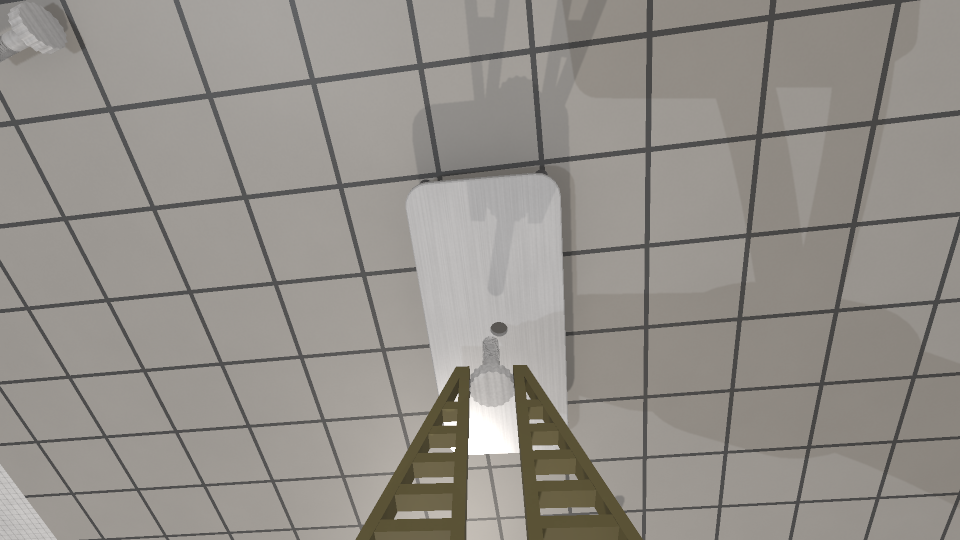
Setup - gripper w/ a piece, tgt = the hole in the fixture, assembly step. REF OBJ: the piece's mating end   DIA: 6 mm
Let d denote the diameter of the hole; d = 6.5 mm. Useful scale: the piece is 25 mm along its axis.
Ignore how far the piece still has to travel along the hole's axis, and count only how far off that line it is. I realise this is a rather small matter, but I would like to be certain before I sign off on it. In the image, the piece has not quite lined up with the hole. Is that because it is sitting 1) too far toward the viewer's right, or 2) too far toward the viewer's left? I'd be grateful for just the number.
2
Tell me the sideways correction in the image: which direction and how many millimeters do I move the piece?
Right, 3.0 mm
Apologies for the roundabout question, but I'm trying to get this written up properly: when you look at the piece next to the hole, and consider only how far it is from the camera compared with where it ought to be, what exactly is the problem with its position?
It's too close to the camera
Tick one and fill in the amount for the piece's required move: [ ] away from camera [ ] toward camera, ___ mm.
Away from camera, 1.2 mm
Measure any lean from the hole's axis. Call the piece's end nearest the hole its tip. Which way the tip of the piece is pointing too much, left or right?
It points too much to the left.
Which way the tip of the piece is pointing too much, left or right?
It points too much to the left.
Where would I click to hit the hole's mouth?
(499, 329)
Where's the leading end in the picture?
(490, 342)
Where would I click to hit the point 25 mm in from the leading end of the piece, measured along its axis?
(491, 388)
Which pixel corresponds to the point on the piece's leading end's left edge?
(482, 342)
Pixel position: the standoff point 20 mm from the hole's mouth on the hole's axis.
(498, 361)
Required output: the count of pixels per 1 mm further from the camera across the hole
2.2
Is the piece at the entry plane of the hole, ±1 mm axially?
no
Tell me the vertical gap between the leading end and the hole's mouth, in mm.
10.6 mm
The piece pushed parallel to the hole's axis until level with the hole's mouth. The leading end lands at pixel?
(491, 326)
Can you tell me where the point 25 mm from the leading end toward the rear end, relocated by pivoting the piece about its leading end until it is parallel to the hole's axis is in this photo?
(488, 388)
